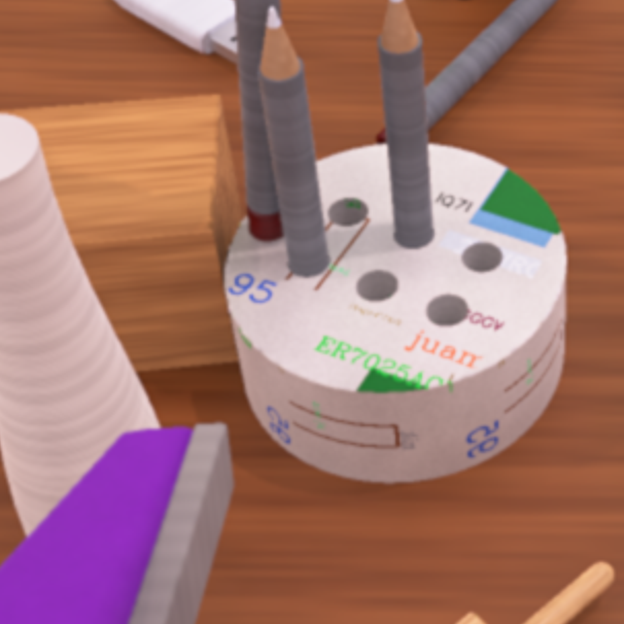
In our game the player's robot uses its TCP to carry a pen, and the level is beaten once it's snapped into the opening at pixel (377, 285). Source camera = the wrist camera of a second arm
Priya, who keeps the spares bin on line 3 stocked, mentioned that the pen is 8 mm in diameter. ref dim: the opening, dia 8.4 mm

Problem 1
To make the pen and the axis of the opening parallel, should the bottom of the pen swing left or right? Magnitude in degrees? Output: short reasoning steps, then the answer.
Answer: Bottom at (268, 230)
50 mm back along its center line: (259, 39)
If it were straight, that would be at (235, 38)
The difference has a component of 23.0 px right
At about 5.69 px/mm, that's 23.0 / 5.69 = 4.0 mm
Its back end leans asin(4.0 / 50) = 5° that way, so its bottom points left
Answer: 5° right
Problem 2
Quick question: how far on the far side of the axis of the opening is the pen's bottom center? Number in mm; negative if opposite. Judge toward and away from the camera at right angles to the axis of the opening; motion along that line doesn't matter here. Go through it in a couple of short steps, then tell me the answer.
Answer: Bottom at (268, 230), opening at (377, 285)
Gap along the axis ≈ 0.7 mm
Pushed straight in, it lands at (269, 233)
Its miss has a component of 67.9 px to the far side
Scale that way ≈ 3.63 px/mm
Offset = 67.9 / 3.63 = 18.7 mm
Answer: +18.7
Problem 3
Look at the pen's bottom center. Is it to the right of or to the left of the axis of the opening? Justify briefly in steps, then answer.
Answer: Bottom at (268, 230), opening at (377, 285)
Gap along the axis ≈ 0.7 mm
Pushed straight in, it lands at (269, 233)
Its miss has a component of 100.0 px left
Scale that way ≈ 5.1 px/mm
Offset = 100.0 / 5.1 = 19.6 mm
Answer: Left
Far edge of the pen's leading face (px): (267, 220)
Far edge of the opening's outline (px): (374, 270)
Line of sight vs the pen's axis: 44°
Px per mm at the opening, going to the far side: 3.8
